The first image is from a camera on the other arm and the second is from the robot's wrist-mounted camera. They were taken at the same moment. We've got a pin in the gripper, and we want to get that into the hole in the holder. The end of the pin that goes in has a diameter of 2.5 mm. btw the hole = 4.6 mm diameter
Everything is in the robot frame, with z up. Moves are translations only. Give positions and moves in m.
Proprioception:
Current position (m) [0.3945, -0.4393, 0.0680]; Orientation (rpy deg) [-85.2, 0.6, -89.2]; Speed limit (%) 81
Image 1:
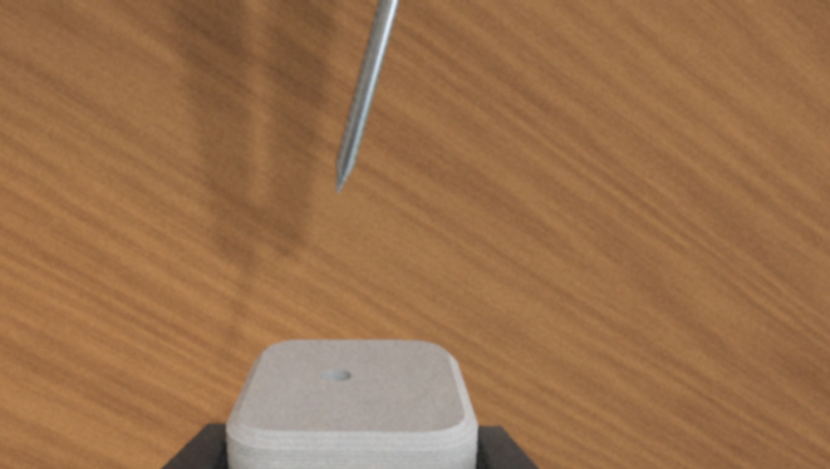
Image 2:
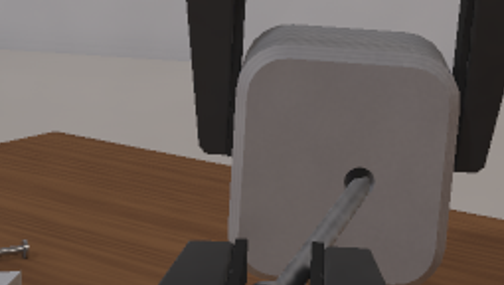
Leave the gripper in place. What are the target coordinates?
[0.3945, -0.4393, 0.0680]
